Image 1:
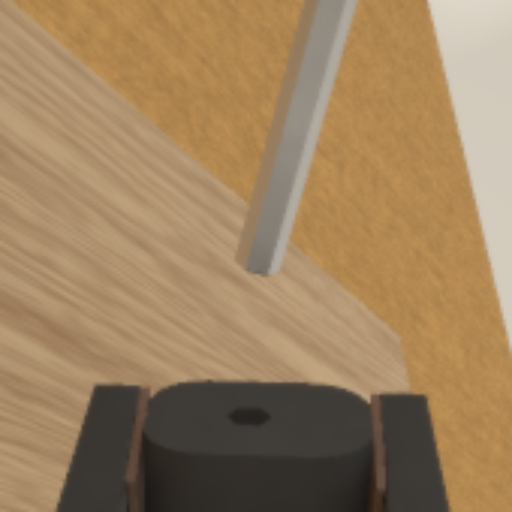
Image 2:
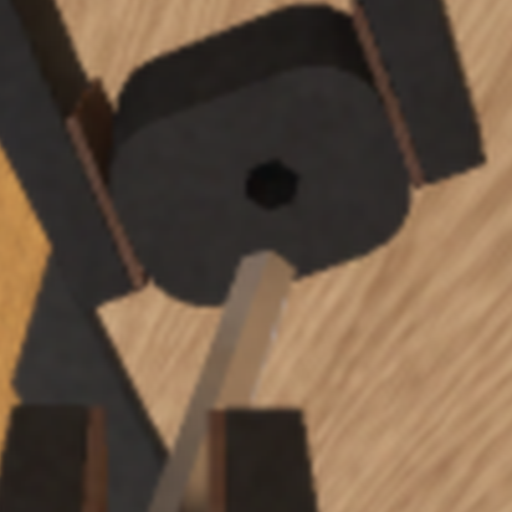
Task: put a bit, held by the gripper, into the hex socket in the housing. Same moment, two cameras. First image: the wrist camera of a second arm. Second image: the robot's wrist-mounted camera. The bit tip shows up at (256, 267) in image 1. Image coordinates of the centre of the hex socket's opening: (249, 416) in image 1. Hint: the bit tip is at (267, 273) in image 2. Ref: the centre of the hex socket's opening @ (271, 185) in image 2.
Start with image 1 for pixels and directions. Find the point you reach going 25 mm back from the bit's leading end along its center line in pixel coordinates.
(314, 57)

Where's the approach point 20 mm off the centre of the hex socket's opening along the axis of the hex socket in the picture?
(252, 264)

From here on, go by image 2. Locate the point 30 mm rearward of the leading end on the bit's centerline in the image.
(195, 475)

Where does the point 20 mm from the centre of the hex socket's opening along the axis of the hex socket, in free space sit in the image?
(278, 283)

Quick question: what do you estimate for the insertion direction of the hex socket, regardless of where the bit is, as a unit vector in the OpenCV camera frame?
[0.02, -0.57, 0.82]

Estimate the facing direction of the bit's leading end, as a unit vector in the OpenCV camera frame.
[0.23, -0.62, 0.75]

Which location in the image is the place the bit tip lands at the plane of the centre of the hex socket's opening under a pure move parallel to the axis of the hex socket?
(261, 174)

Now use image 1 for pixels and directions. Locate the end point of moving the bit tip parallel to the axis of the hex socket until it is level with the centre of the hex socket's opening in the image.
(253, 421)

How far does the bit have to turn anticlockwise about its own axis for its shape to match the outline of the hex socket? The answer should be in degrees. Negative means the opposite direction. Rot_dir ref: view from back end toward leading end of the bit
-1

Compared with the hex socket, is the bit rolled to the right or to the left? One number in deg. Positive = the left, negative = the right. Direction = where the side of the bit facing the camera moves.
-1

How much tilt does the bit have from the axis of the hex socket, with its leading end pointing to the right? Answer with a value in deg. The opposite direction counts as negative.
-14

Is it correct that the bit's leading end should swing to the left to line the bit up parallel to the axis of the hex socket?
no

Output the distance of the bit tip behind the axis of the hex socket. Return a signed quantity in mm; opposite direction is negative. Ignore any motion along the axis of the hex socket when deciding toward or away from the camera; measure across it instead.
-1.5

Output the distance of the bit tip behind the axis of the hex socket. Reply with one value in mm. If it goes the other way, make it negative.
-1.5

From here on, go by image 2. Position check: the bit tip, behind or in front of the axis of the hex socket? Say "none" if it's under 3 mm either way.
none

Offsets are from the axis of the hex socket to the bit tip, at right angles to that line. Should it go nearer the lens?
No
